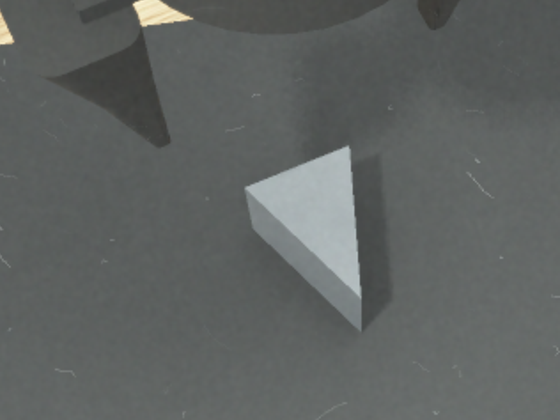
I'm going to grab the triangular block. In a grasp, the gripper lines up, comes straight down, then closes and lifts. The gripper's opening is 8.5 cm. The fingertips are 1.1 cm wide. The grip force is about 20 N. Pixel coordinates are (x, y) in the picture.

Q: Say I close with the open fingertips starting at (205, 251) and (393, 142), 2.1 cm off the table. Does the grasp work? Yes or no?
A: Yes
